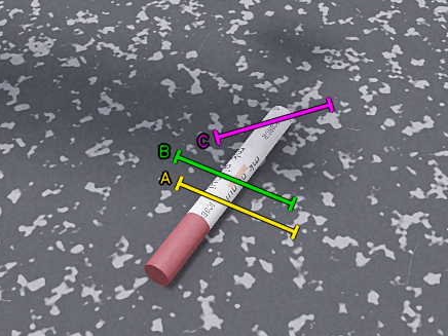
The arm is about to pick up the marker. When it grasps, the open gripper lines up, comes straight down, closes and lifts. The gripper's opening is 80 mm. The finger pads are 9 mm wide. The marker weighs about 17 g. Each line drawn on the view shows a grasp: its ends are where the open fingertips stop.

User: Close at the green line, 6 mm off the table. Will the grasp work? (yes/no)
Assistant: yes
